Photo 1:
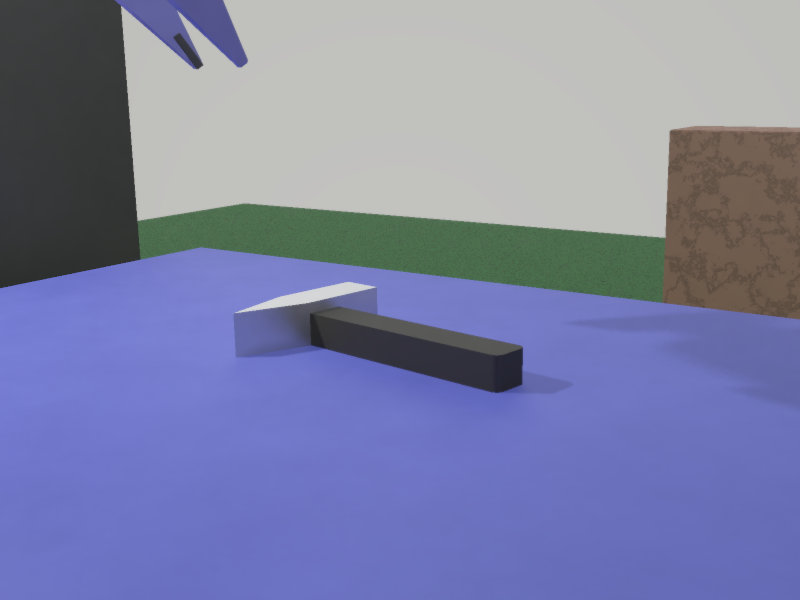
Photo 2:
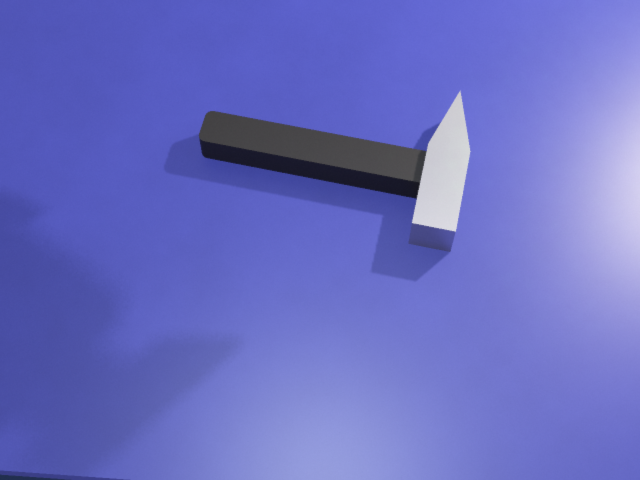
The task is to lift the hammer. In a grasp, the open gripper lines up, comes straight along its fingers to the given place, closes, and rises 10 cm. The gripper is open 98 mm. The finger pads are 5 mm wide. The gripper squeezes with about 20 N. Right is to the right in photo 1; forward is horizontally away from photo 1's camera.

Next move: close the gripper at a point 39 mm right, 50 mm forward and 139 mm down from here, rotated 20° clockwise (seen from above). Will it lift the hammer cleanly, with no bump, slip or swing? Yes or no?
No
